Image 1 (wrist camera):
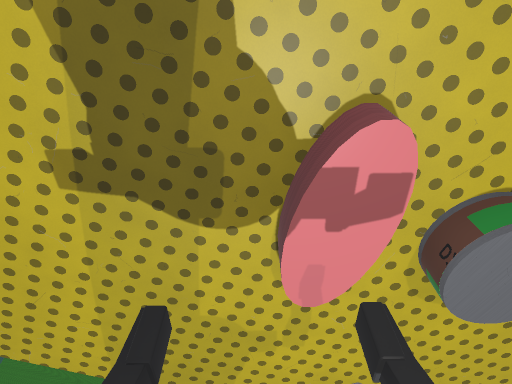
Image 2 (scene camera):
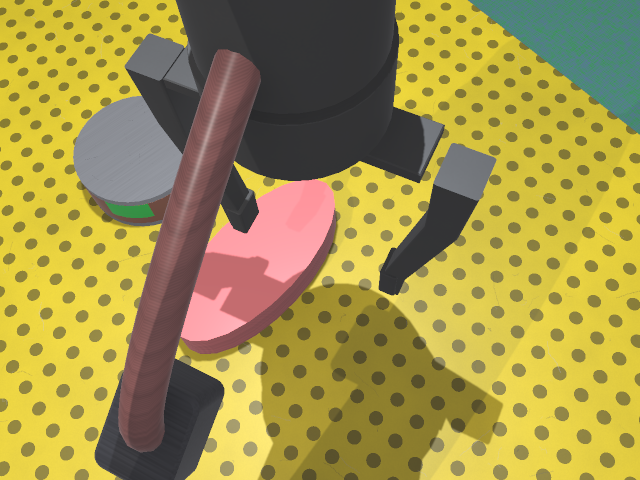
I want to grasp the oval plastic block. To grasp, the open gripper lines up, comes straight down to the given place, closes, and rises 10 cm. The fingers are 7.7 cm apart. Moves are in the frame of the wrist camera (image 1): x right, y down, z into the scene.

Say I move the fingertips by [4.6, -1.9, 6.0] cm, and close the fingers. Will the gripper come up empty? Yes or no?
No

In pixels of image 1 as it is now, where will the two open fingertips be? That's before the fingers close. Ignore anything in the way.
[273, 245] and [400, 243]

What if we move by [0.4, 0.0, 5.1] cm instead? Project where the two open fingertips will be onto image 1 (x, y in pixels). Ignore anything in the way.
[200, 281] and [334, 279]
